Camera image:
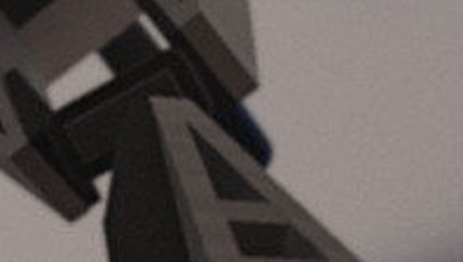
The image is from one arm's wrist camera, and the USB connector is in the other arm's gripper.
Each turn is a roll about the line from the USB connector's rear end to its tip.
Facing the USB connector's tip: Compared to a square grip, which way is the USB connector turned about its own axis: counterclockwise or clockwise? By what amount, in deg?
8° clockwise
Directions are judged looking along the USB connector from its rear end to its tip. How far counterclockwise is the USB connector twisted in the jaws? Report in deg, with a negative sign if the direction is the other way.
8
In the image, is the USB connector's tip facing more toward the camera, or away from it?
Toward
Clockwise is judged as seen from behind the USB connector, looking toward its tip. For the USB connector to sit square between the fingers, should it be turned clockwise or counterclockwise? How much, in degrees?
8° clockwise
